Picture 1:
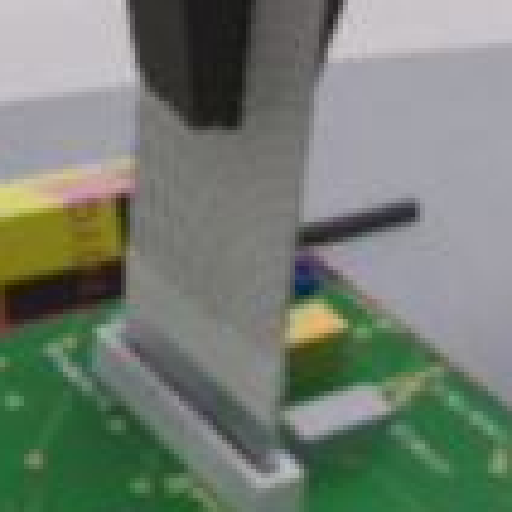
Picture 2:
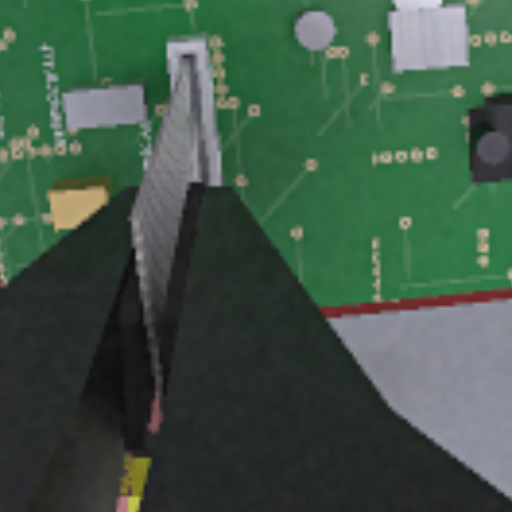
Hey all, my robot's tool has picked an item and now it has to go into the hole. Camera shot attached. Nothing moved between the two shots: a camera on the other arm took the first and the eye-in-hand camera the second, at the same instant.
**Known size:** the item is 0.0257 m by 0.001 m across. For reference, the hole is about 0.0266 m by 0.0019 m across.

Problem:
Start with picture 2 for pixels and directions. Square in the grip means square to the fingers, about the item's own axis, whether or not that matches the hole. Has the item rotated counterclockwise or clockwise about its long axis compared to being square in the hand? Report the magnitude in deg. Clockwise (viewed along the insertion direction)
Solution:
6° counterclockwise
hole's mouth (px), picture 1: (193, 397)
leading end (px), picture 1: (195, 394)
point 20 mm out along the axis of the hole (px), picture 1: (208, 206)
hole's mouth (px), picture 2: (198, 154)
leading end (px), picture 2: (196, 155)
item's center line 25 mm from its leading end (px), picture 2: (184, 221)
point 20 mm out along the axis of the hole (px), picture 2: (189, 204)
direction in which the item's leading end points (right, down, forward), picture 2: [0.00, -0.29, 0.96]
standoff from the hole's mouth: 0.2 mm
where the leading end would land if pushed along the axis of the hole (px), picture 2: (196, 155)
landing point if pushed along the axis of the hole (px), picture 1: (195, 396)
